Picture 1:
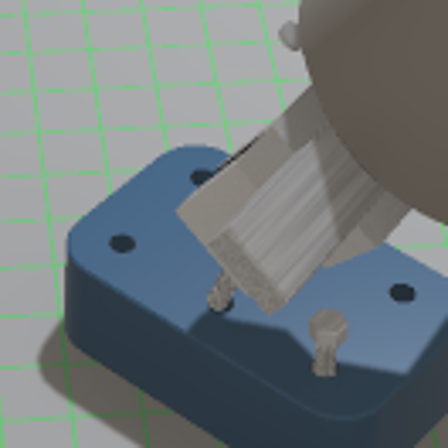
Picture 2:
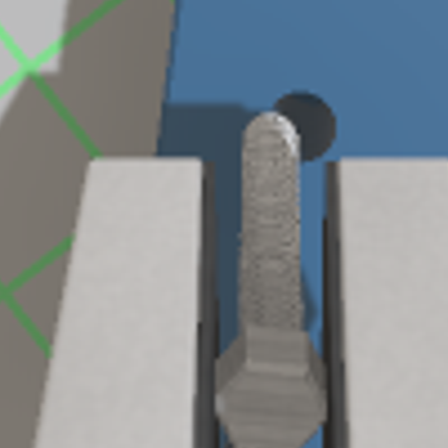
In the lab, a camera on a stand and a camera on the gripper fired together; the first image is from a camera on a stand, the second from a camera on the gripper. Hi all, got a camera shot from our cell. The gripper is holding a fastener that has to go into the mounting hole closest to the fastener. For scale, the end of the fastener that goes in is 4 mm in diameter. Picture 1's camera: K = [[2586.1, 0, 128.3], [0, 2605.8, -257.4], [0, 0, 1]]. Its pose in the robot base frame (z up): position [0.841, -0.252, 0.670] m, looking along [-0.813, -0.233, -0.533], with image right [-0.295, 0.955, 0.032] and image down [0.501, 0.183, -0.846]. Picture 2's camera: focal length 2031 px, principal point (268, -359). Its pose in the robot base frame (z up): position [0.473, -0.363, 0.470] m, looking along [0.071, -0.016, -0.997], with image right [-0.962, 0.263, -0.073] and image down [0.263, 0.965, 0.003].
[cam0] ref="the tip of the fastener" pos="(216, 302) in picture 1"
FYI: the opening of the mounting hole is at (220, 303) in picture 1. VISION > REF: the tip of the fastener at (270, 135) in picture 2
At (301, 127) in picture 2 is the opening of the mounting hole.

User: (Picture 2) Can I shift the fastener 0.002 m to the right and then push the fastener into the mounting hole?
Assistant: Not yet. Tilt the fastener's back end 4° to the left and 18° toward the top of the picture, pivoting on its tip. Then make that move, and slide it straight in.
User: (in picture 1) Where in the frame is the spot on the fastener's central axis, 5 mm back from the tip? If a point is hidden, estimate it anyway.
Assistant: (225, 285)
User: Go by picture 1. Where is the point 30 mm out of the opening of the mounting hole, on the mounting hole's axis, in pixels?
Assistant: (229, 182)
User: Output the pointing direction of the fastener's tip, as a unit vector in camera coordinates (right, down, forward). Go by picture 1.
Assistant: [-0.33, 0.74, 0.59]
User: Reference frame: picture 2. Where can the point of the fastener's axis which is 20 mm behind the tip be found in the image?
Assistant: (270, 306)
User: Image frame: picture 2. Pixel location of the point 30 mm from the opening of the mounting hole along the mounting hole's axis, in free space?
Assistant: (272, 250)
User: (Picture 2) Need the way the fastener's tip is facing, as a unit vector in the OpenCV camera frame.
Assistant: [0.00, -0.31, 0.95]
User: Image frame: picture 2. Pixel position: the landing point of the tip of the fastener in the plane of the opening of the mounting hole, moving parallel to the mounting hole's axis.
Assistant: (272, 128)
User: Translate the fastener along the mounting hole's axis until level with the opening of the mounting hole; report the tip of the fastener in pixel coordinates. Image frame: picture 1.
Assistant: (215, 310)
